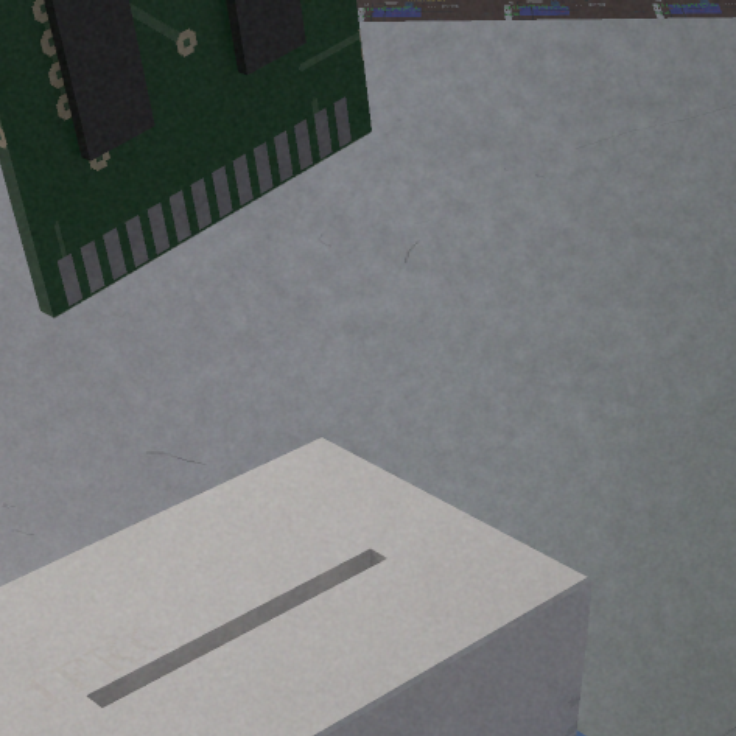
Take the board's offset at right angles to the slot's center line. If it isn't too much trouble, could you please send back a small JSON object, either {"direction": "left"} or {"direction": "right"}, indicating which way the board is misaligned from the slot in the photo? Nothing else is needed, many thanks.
{"direction": "left"}
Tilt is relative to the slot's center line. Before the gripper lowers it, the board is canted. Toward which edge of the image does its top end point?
Left
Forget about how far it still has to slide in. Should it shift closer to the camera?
Yes
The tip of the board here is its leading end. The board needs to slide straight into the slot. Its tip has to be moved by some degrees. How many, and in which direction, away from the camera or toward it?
6 degrees, toward the camera.
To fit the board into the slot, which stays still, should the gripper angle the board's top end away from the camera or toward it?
Angle the top end 6 degrees away from the camera.
